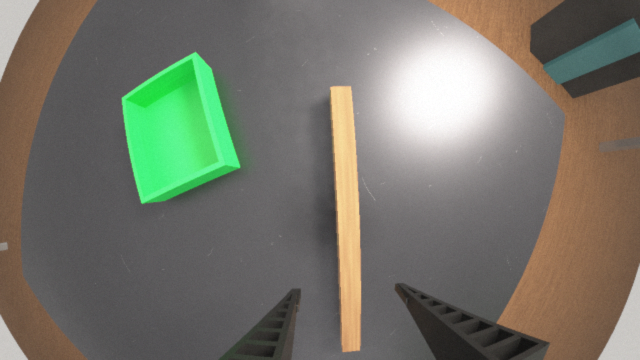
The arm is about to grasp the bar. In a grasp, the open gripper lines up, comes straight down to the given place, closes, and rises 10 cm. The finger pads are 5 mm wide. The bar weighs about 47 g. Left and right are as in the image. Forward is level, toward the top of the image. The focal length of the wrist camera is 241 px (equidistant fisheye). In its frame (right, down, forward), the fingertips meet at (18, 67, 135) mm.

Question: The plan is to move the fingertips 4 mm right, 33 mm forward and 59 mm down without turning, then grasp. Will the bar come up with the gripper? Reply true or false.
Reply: true
